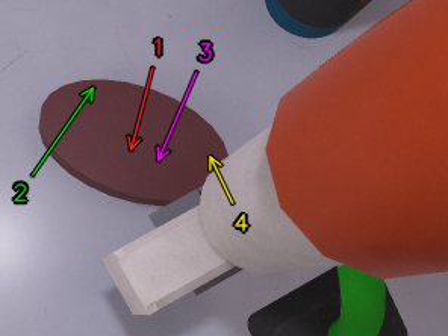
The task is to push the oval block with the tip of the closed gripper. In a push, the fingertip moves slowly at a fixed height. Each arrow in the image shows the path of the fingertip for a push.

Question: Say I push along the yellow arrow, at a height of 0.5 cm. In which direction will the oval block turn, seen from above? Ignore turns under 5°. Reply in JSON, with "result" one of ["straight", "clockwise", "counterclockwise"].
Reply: {"result": "counterclockwise"}
